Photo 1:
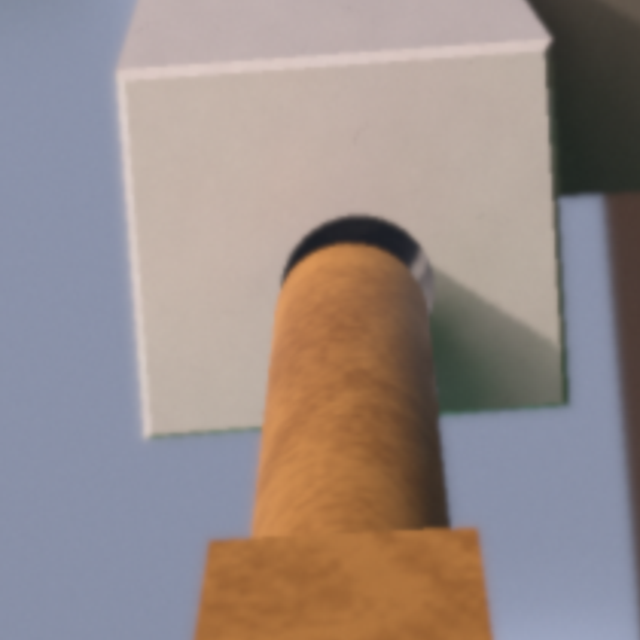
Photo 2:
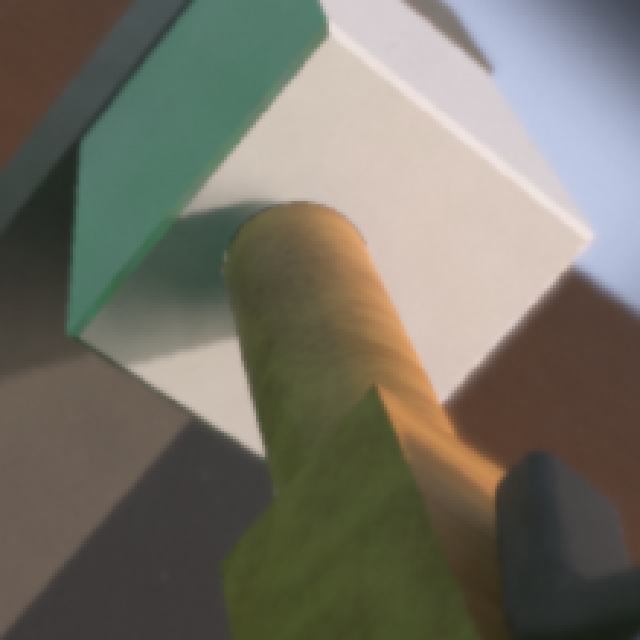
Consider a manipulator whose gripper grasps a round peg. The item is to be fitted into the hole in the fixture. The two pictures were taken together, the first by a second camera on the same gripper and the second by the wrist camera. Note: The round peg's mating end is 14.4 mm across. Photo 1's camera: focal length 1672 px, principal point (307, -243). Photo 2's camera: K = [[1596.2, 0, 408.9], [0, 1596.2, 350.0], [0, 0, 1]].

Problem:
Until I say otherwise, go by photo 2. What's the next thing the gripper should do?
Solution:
Swing the round peg's back end 3° to the left and 2° further from the camera, pivoting on its tip. Move the round peg 1 mm further from the camera. Then guide it straight in.
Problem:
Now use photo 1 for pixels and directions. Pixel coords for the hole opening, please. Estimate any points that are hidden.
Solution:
(357, 289)
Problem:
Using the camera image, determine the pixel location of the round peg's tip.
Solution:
(351, 318)
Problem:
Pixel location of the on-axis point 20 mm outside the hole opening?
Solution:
(372, 385)
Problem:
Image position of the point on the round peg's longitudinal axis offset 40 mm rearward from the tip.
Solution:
(351, 562)
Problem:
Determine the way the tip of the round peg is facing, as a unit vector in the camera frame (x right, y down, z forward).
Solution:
[0.03, -0.09, 1.00]
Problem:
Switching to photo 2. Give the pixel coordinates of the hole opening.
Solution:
(296, 269)
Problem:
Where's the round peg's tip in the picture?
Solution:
(296, 271)
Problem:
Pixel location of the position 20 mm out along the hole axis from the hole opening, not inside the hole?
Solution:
(317, 358)
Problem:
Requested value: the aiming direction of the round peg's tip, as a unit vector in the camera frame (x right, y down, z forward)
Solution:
[-0.19, -0.41, 0.89]
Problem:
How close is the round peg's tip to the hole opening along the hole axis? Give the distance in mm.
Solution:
4 mm
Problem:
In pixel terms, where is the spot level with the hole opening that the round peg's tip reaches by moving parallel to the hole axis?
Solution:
(293, 256)
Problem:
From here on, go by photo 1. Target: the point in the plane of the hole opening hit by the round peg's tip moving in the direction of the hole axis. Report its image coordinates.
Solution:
(349, 302)
